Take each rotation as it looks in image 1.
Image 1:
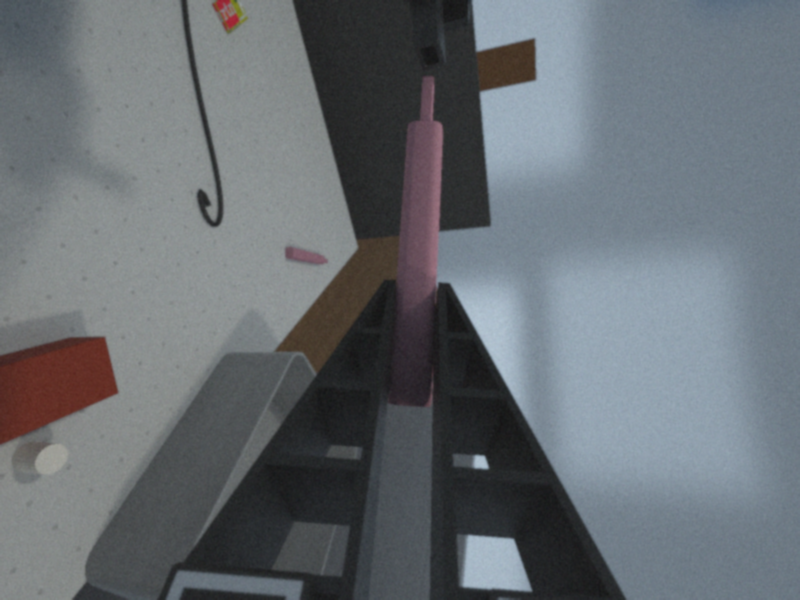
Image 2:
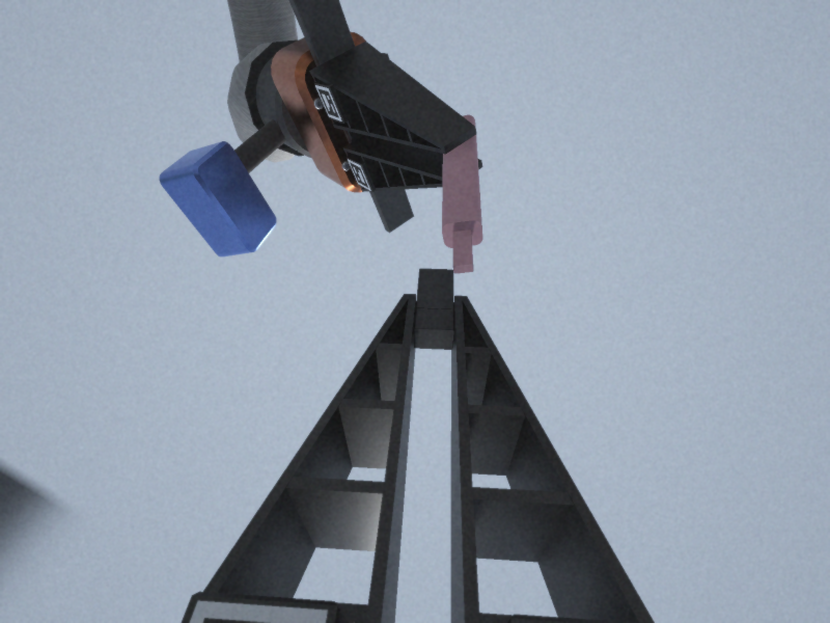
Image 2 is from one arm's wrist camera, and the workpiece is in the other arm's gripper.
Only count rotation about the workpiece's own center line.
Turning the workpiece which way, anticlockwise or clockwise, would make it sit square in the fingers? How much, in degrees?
Clockwise, 5°
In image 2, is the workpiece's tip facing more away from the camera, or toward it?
Toward
